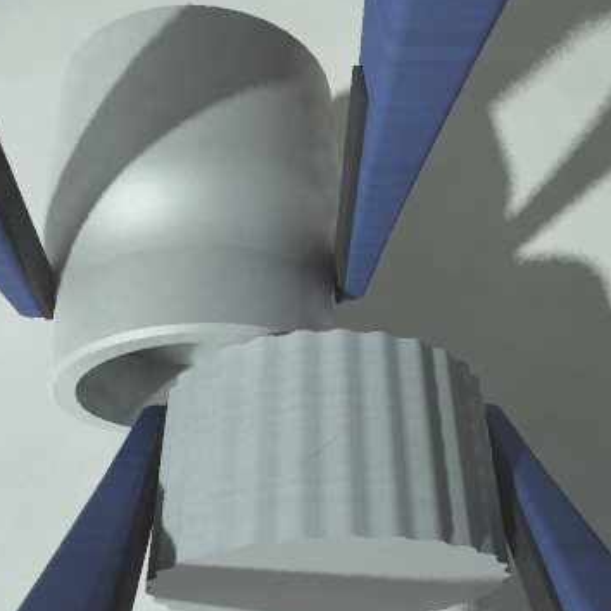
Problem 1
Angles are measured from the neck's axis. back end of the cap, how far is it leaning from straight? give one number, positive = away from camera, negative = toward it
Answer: -4°

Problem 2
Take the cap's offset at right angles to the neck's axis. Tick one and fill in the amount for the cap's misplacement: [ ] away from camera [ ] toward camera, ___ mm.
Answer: Away from camera, 3 mm

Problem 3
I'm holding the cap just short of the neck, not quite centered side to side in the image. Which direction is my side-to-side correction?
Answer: Leftward.

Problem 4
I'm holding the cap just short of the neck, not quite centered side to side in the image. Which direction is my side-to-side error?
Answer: Rightward.

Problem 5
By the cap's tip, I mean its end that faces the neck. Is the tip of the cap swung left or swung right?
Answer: It's swung right.

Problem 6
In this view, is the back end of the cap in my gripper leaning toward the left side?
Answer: Yes

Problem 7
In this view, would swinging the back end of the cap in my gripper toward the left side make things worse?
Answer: Yes
